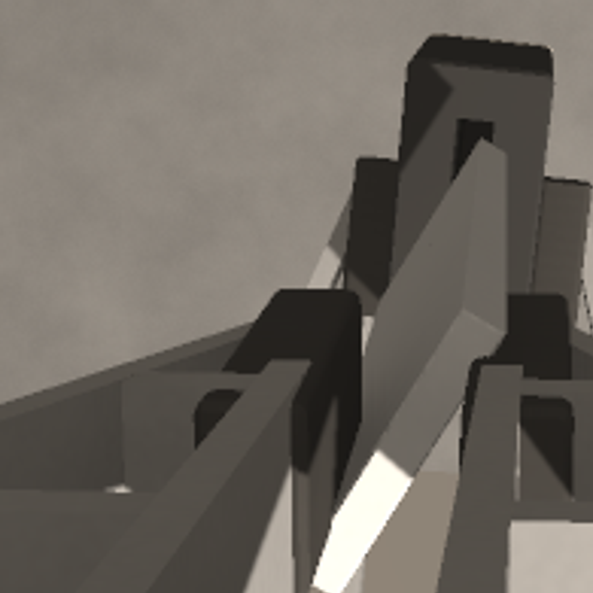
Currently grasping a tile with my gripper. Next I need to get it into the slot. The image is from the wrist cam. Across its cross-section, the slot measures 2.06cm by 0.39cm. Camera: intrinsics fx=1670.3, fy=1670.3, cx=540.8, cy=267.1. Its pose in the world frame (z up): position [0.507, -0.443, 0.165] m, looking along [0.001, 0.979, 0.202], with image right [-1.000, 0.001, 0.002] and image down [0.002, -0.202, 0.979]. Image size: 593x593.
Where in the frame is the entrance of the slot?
(465, 217)
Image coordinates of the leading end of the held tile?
(442, 227)
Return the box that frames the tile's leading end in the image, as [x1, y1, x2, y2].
[379, 137, 506, 316]
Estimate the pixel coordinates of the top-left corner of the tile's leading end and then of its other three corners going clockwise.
(481, 137), (506, 153), (405, 316), (379, 300)
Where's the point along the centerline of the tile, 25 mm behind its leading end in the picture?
(431, 284)
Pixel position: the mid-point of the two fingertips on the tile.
(420, 370)
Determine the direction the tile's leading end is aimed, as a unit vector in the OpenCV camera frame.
[-0.02, -0.22, 0.98]
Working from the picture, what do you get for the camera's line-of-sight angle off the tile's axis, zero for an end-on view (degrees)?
12°
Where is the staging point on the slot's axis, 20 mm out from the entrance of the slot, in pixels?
(455, 258)
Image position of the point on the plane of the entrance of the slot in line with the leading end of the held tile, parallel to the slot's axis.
(446, 215)
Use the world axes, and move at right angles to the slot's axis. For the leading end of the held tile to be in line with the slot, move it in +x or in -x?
-x
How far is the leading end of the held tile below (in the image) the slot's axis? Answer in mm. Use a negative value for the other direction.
-0.2
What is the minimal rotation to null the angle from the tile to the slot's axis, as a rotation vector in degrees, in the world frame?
[0, 0, 1]
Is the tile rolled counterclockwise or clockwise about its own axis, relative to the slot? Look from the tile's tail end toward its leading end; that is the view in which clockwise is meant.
Clockwise
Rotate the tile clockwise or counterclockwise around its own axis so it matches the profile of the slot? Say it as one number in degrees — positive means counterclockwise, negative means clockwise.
25
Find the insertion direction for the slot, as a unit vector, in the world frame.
[0.00, 1.00, -0.02]
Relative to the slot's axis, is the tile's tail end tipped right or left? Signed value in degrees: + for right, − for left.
1
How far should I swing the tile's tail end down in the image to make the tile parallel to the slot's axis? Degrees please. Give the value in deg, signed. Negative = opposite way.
0
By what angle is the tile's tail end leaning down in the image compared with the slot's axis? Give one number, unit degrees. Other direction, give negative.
0
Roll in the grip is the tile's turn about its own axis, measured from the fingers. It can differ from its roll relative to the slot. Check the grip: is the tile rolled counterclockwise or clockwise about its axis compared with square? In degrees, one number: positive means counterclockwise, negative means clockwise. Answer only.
-31
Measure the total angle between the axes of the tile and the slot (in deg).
1°
